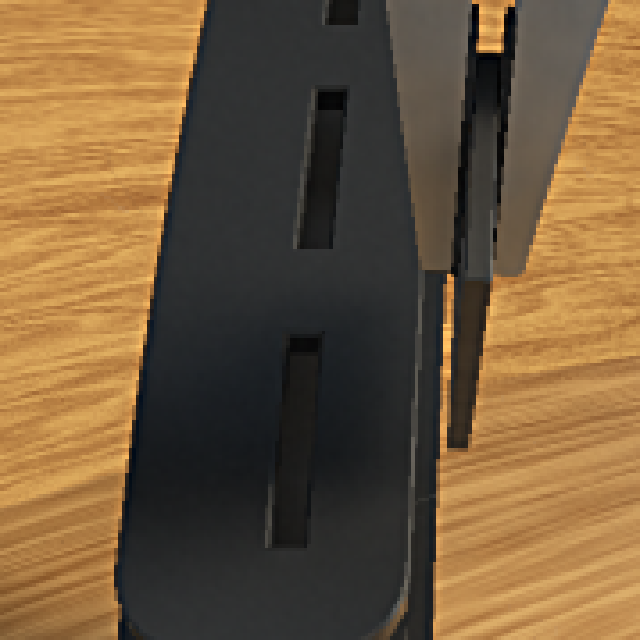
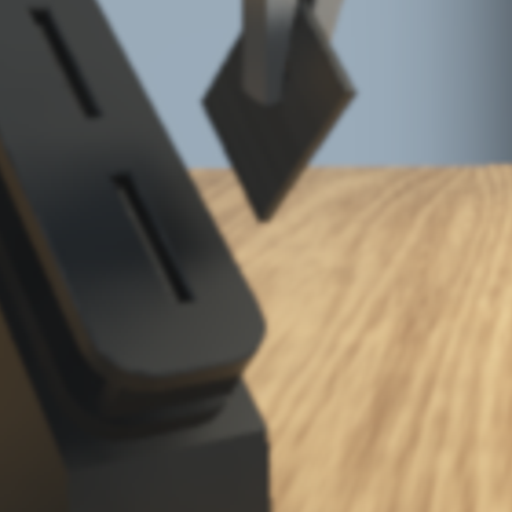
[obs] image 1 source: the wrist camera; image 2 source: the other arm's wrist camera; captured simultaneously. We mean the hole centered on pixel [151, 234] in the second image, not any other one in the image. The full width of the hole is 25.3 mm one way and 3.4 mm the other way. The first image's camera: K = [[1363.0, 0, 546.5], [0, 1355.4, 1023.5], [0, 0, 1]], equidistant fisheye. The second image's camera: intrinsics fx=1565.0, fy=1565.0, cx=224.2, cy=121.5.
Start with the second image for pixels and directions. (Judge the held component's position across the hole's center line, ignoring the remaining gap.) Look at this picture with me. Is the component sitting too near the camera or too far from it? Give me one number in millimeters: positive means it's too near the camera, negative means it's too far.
-17 mm
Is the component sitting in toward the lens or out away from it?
out
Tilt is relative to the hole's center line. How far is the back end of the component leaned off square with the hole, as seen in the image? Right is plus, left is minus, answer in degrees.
3°
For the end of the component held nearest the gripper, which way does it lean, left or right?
right
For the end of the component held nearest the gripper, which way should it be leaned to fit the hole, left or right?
left
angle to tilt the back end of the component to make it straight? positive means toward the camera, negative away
-4°
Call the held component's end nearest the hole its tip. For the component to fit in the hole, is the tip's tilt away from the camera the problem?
Yes
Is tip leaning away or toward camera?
away
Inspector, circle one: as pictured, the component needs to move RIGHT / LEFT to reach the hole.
Left
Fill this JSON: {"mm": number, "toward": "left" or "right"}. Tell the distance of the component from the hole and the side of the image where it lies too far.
{"mm": 6, "toward": "right"}
